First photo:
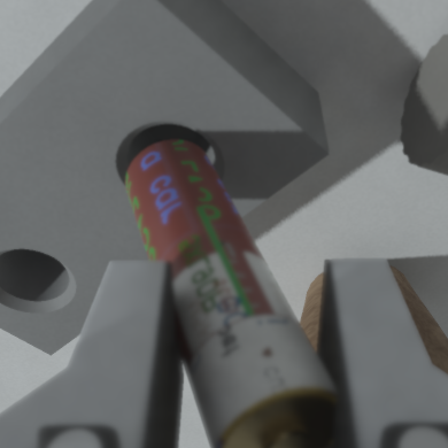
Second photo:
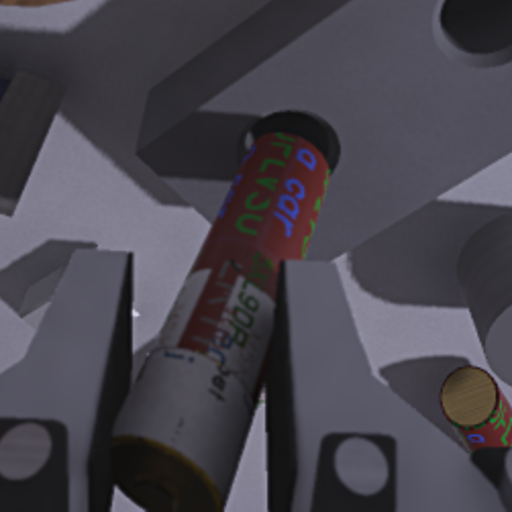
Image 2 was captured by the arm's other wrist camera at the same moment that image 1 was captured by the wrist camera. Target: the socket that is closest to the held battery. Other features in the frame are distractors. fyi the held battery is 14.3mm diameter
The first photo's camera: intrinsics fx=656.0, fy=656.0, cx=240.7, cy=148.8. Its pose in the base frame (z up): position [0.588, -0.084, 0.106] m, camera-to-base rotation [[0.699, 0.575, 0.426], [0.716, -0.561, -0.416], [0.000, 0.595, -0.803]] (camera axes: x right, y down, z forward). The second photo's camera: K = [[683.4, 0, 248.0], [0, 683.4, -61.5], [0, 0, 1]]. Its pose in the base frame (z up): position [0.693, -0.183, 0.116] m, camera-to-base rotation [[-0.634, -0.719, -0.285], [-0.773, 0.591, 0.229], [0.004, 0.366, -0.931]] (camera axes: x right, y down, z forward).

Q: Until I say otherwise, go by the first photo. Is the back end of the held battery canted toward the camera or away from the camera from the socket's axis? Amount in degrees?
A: toward, 8 degrees
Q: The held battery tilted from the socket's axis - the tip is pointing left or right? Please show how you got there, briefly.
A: Tip at [168, 176]
30 mm back along its center line: [223, 303]
If it were straight, that would be at [147, 326]
The difference has a component of 72.2 px right
At about 7.92 px/mm, that's 72.2 / 7.92 = 9.1 mm
Its back end leans asin(9.1 / 30) = 18° that way, so its tip points left
So: left
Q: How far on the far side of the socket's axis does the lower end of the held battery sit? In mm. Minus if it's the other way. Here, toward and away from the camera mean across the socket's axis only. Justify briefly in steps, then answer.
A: The first photo: tip at [168, 176], socket at [170, 165]
The second photo: tip at [288, 165], socket at [287, 152]
Let g be the gap along the axis, d the offset away from the first photo's camera, and s the offset to the right in the first photo
s ≈ 0.0 mm
In the first photo it looks 1.8 mm out along the axis: 0.62 g + 0.78 d = 1.8
In the second photo it looks 2.2 mm out along the axis: 0.63 g - 0.73 d - 0.27 s = 2.2
Solving: g = 3.2 mm, d = -0.2 mm
So: -0.2
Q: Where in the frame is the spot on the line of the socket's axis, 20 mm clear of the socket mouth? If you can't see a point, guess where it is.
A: [158, 252]
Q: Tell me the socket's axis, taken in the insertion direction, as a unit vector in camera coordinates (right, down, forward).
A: [0.00, -0.60, 0.80]
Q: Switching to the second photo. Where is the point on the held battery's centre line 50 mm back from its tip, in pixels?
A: [159, 485]
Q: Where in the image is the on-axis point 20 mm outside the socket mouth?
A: [295, 242]
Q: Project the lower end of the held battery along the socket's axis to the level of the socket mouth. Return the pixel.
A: [287, 153]
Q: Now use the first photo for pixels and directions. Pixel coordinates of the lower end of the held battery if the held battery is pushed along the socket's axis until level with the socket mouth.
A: [170, 164]
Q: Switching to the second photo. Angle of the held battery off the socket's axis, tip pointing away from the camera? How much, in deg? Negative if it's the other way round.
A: -1
